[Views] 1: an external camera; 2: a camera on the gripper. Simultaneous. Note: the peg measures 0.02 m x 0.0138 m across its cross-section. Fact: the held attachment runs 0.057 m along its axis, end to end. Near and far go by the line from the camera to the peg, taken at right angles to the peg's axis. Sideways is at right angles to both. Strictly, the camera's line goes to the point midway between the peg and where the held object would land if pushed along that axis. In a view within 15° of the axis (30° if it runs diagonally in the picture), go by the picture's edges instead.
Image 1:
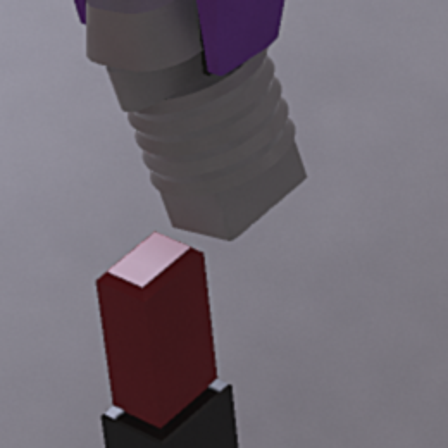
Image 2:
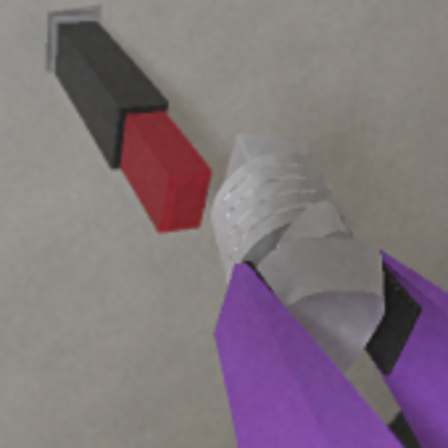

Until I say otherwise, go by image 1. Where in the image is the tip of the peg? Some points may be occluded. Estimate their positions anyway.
(148, 259)
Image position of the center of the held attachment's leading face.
(239, 202)
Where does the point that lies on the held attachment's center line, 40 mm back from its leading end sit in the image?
(183, 43)
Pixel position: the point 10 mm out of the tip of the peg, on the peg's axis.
(144, 222)
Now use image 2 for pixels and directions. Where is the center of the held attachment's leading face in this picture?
(257, 176)
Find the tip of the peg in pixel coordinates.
(188, 207)
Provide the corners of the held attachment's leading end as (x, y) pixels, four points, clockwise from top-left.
(237, 133), (302, 139), (275, 215), (213, 211)
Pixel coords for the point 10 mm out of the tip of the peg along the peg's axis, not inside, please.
(202, 228)
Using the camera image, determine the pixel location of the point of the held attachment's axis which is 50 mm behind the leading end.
(310, 317)
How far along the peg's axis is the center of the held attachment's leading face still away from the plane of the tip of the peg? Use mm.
11 mm
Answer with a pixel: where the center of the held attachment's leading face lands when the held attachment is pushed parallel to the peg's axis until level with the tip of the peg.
(239, 155)
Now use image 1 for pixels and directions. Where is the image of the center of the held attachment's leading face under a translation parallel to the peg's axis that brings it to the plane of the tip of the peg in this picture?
(243, 242)
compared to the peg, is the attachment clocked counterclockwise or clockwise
clockwise
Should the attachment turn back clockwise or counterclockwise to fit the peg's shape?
counterclockwise
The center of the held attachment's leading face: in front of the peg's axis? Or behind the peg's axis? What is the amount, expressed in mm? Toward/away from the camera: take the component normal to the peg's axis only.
Behind, 2 mm
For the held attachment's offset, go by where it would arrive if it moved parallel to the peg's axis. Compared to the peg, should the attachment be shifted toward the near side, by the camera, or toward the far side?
Toward the near side, 2 mm.
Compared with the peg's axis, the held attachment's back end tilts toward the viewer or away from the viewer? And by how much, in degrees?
Away, 7°
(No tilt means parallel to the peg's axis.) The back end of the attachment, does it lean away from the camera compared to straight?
Yes
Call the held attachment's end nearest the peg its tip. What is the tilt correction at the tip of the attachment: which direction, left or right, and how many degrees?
Left, 12°
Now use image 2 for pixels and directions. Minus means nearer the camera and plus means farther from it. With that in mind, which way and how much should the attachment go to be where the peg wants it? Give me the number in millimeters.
+3 mm
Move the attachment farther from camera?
Yes
